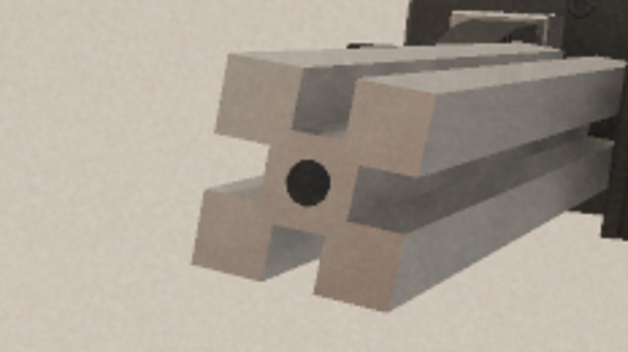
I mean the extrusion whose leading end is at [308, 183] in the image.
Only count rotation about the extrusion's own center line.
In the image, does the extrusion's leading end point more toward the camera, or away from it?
Toward

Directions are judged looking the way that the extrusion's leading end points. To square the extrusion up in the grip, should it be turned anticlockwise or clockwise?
Clockwise

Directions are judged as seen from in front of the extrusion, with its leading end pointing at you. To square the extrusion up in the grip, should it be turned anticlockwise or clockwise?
Anticlockwise
